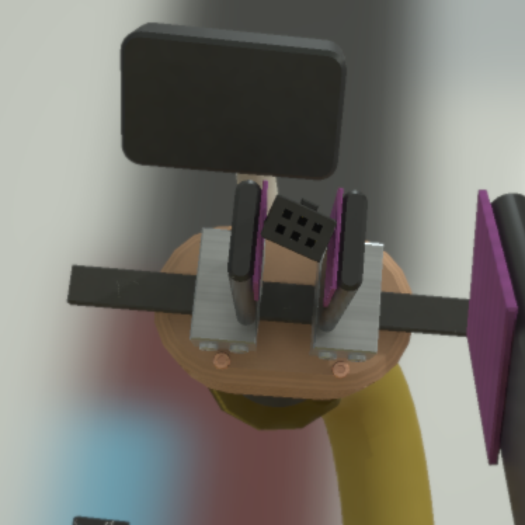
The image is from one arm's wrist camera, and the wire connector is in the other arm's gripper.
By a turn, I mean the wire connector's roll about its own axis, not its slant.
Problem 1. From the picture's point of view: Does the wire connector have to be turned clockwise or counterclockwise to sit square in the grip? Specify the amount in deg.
Counterclockwise, 19°

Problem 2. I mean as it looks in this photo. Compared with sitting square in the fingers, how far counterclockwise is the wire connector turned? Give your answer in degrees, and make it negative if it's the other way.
-19

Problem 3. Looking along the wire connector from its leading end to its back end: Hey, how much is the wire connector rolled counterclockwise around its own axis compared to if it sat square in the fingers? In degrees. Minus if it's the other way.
-19
